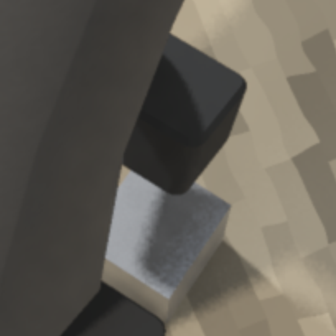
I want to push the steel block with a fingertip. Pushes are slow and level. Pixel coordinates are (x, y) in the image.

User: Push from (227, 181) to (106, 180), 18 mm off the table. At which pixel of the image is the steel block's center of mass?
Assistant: (155, 240)

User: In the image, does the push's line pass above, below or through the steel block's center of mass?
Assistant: Above it

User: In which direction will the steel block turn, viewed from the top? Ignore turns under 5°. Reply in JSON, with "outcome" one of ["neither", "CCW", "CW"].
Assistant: {"outcome": "CCW"}
